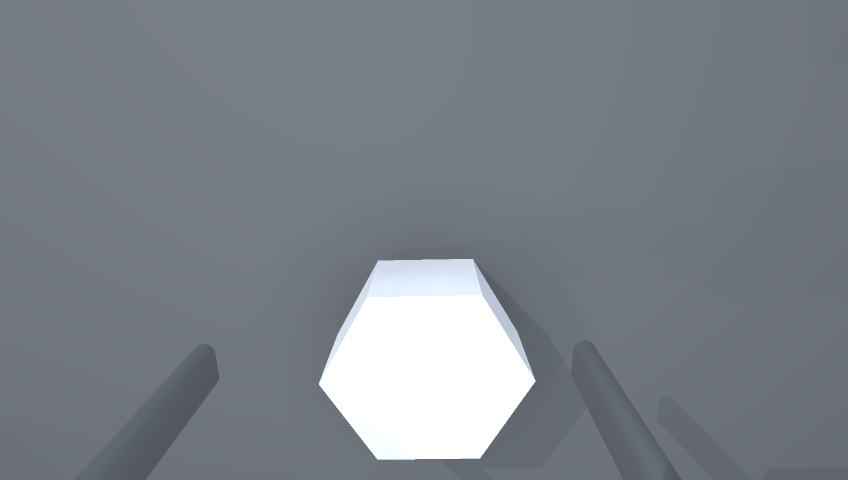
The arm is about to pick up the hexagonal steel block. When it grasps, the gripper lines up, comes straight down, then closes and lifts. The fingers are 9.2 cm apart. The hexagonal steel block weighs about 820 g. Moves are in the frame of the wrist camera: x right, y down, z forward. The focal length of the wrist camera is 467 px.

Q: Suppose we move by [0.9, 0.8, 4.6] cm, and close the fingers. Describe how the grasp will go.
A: It's held firmly, and lifts cleanly.
